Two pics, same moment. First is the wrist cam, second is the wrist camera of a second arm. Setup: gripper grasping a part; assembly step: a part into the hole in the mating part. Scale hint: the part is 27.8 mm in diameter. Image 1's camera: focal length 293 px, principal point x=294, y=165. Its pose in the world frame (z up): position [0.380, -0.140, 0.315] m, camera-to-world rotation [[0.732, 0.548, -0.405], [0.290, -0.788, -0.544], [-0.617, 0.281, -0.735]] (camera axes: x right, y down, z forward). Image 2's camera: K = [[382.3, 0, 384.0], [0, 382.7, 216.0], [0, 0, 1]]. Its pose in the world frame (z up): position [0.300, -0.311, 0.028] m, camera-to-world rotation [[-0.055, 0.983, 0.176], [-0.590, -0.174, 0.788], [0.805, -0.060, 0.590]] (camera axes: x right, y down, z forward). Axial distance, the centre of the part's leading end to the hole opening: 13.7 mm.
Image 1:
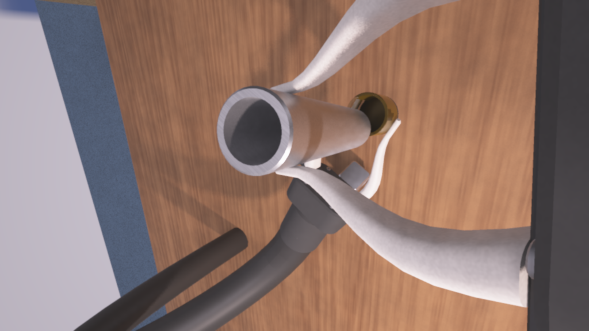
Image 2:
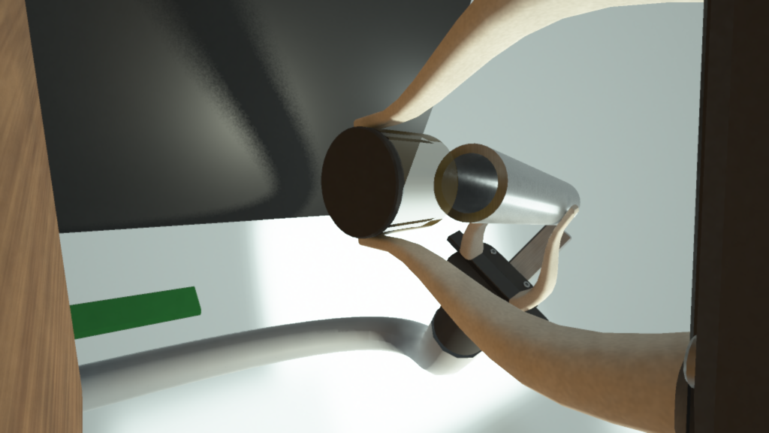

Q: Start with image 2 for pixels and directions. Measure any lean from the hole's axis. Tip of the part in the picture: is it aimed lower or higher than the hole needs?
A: higher
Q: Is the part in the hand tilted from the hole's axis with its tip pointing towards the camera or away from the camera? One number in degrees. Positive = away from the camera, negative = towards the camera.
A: -6
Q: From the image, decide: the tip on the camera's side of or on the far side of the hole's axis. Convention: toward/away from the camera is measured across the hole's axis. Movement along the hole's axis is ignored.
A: camera's side
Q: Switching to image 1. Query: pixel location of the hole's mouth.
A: x=365, y=114
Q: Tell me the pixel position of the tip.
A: x=350, y=128
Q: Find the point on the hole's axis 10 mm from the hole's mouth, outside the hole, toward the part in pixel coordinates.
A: x=361, y=114
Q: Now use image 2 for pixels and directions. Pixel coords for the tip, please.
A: x=468, y=183
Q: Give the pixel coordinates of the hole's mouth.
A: x=418, y=181
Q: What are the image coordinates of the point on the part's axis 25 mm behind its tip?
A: x=494, y=189
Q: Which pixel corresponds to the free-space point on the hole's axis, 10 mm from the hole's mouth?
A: x=435, y=181
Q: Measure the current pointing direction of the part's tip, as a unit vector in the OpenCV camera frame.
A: [-0.60, -0.02, -0.80]
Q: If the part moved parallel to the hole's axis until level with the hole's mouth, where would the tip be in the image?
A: x=446, y=184
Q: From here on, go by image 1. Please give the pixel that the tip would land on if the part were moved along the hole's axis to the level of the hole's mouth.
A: x=357, y=128
